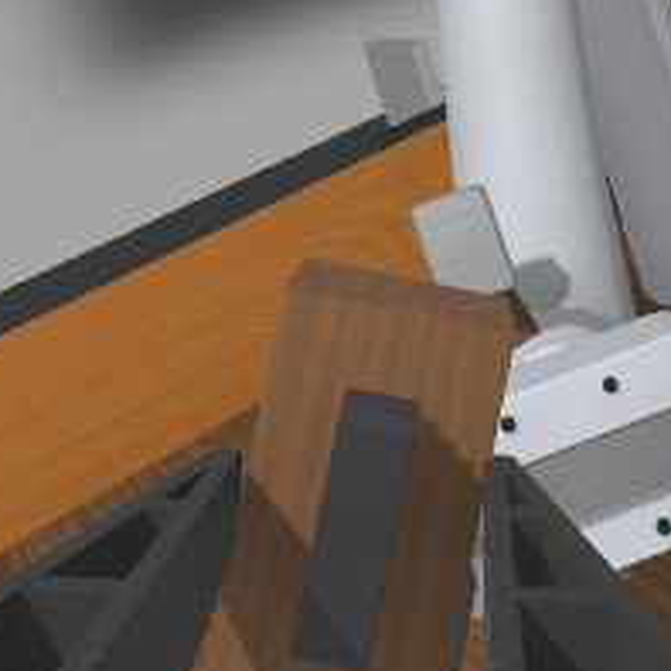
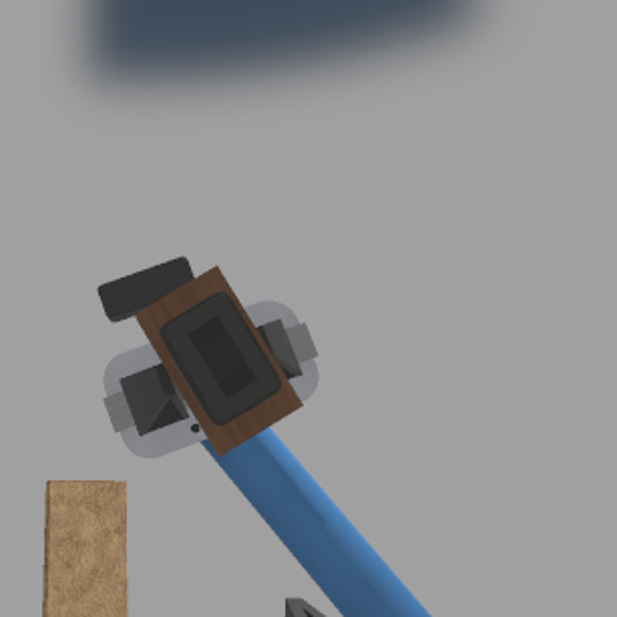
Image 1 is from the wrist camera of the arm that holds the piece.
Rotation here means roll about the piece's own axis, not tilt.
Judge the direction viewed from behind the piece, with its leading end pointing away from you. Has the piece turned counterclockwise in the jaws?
No
